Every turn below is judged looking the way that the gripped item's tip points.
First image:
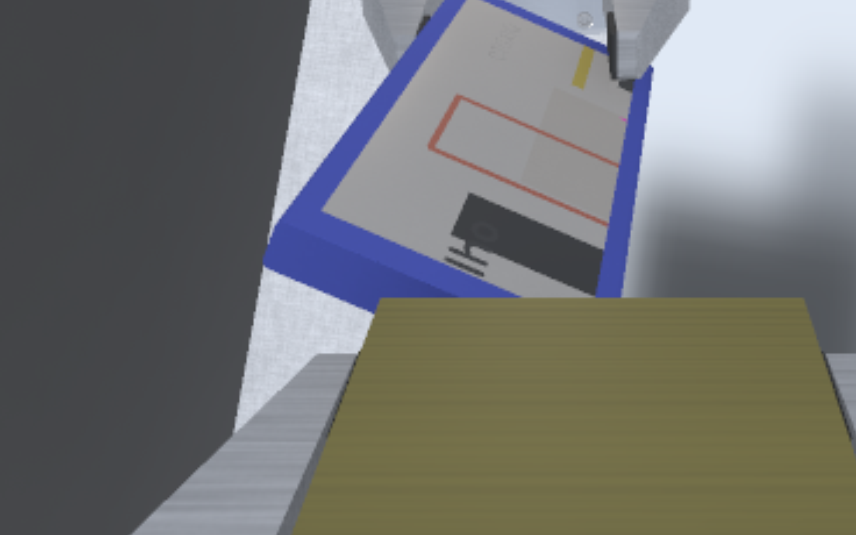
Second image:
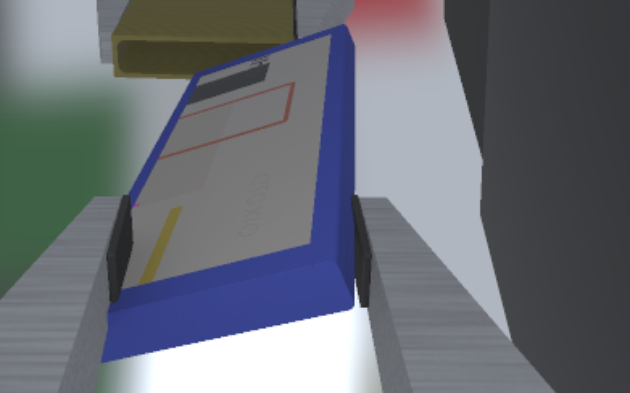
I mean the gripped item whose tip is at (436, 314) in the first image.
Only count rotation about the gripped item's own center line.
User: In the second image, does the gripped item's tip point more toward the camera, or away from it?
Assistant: away
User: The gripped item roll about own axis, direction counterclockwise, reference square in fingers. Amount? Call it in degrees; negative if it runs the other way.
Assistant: 23
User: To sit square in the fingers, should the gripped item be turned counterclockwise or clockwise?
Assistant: clockwise
